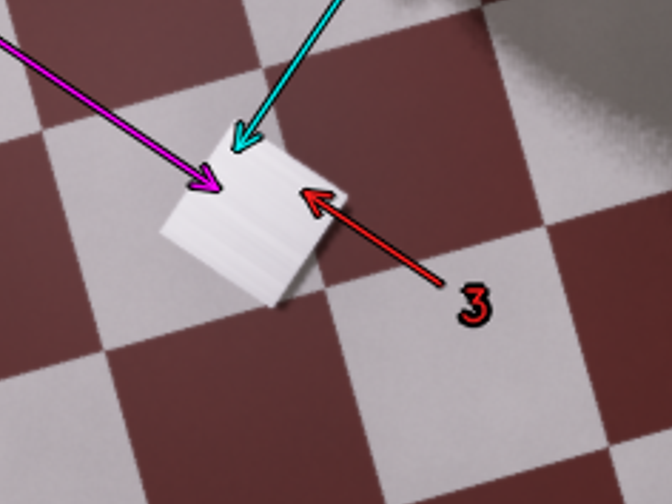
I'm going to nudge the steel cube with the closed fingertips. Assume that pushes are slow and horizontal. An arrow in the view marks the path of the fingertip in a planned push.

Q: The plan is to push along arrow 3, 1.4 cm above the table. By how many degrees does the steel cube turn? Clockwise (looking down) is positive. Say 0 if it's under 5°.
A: -31
